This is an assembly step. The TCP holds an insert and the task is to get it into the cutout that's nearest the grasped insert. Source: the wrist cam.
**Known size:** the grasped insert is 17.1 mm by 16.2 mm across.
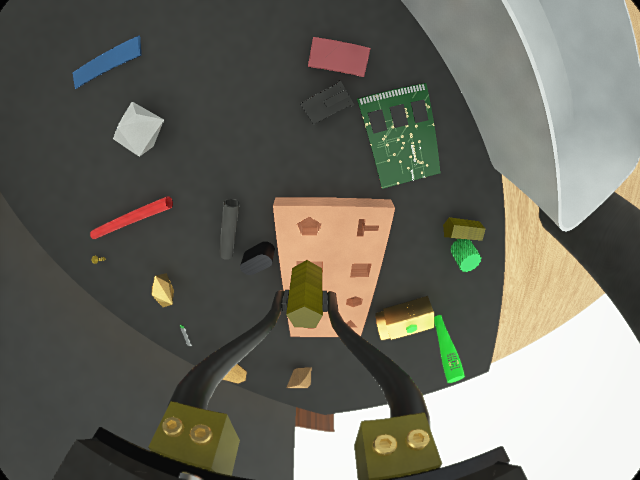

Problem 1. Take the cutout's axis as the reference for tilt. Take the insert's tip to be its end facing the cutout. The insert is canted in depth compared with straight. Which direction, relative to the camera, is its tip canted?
Away from the camera
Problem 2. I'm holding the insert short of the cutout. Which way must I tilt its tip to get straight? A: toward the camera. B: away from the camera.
A
